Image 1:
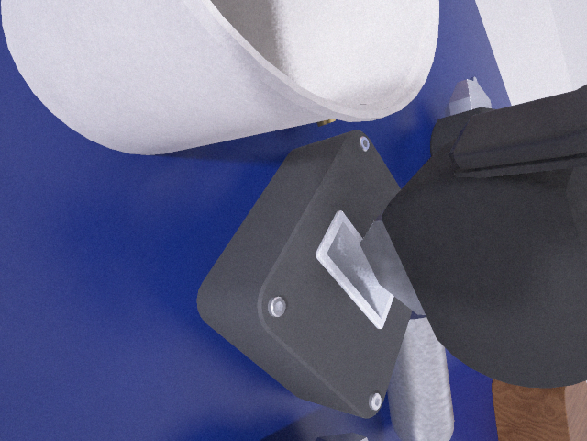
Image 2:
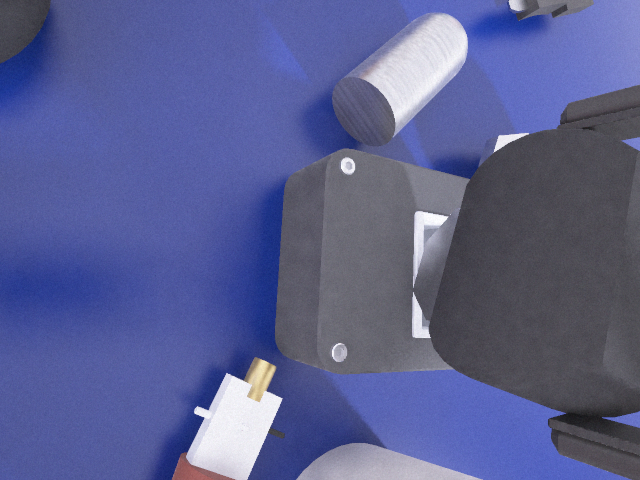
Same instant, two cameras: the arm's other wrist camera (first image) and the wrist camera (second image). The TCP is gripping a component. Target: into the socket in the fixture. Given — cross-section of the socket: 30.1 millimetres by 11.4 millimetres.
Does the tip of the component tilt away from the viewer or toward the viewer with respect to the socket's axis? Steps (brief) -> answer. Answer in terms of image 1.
If it were straight, the component would be seen about 56° from end-on
It's seen about 53° from end-on
Its rear end leans 56 - 53 = 3° toward the viewer, so its tip points away from the viewer
=> away
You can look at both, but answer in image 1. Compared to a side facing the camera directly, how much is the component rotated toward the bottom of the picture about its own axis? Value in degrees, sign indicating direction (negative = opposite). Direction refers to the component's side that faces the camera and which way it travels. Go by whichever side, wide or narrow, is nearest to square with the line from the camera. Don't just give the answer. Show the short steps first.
Across its tip, its midline runs from [364, 238] to [383, 279]
Square to the camera, that would run from [372, 234] to [375, 284]
So it's rolled about 34° toward the bottom of the picture
=> 34
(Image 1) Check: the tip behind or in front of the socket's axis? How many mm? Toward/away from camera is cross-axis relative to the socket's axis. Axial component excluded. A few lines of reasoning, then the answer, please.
Image 1: tip at [374, 259], socket at [362, 271]
Image 2: tip at [426, 269], socket at [438, 275]
Let g be the gap along the axis, d the offset away from image 1's camera, and s the offset downward in image 1
s ≈ -3.6 mm
In image 1 it looks 3.3 mm out along the axis: 0.81 g + 0.58 d + 0.01 s = 3.3
In image 2 it looks -3.1 mm out along the axis: 0.7 g - 0.39 d + 0.6 s = -3.1
Solving: g = 1.0 mm, d = 4.3 mm
=> behind, 4.3 mm
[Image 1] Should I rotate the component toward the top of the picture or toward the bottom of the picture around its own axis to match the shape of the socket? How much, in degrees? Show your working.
Across its tip, its midline runs from [364, 238] to [383, 279]
Matched to the socket, that would run from [360, 243] to [386, 274]
So it's rolled about 16° toward the top of the picture
=> down, 16 degrees
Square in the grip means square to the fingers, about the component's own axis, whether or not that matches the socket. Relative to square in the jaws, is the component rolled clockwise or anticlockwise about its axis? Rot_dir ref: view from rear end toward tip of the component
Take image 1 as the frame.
clockwise
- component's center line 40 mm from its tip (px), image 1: [525, 252]
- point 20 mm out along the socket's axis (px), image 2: [497, 273]
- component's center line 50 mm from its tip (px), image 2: [629, 275]
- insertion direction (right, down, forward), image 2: [-0.50, 0.09, 0.86]
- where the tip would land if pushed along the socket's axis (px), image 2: [423, 269]
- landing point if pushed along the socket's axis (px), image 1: [371, 259]
